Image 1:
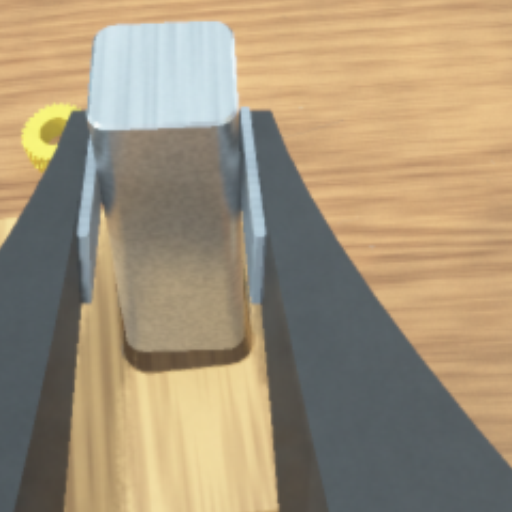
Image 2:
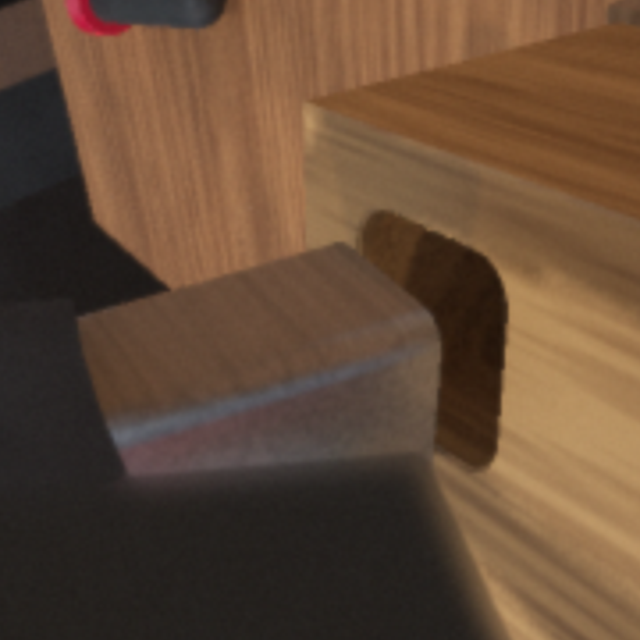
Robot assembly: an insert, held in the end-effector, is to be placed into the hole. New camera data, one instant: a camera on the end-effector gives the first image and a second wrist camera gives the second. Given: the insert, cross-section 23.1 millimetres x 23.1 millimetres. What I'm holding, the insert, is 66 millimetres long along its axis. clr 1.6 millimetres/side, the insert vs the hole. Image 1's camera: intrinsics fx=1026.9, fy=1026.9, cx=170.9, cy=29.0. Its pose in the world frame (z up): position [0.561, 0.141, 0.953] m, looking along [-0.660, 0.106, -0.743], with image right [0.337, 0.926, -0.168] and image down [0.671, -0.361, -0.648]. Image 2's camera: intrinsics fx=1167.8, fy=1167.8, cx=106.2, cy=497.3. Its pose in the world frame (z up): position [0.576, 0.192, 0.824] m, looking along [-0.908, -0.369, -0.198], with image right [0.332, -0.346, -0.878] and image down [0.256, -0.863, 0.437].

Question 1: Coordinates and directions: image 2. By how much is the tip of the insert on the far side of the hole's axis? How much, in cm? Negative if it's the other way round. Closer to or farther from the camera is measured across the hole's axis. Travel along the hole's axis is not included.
-0.16
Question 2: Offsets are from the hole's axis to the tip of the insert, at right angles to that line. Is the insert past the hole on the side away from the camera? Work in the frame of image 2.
No
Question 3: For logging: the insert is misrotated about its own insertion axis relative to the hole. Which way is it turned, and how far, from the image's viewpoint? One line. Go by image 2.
clockwise 6 degrees
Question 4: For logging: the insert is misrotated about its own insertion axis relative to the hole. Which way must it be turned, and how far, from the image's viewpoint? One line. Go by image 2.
counterclockwise 6 degrees
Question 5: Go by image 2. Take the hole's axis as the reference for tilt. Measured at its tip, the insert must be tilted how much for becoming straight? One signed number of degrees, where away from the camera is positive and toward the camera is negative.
+6°
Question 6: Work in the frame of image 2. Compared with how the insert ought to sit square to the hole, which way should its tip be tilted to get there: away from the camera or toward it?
Away from the camera
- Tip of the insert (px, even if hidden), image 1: (185, 299)
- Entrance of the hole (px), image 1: (184, 306)
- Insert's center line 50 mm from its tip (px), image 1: (168, 135)
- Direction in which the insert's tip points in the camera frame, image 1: [0.06, 0.73, 0.68]
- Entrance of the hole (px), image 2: (423, 339)
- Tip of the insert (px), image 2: (384, 362)
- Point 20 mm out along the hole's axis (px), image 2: (275, 388)
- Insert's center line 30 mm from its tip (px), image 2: (139, 439)
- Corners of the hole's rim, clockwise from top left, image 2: (358, 201), (508, 268), (491, 485), (358, 394)
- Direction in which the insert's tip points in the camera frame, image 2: [0.93, -0.30, 0.19]
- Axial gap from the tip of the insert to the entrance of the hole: 0.68 cm
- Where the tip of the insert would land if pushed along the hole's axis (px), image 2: (434, 345)
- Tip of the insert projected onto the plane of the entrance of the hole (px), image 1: (185, 315)
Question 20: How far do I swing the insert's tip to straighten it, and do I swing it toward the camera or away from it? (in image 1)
5°, away from the camera
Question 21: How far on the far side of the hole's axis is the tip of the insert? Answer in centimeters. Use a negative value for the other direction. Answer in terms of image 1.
-0.19
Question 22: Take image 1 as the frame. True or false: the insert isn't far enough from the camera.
True
